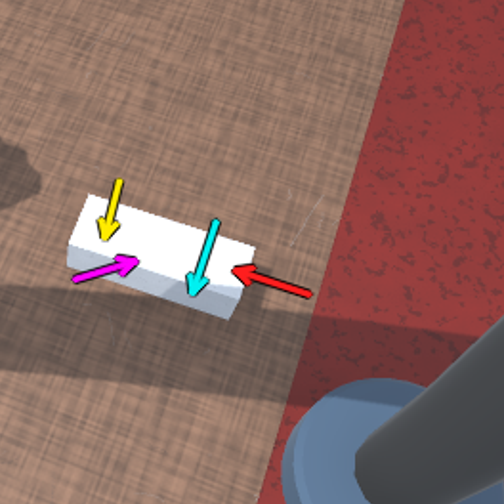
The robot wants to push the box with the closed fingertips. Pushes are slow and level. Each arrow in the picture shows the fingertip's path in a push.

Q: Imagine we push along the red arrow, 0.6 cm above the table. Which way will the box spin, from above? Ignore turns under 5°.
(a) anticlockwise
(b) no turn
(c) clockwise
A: b
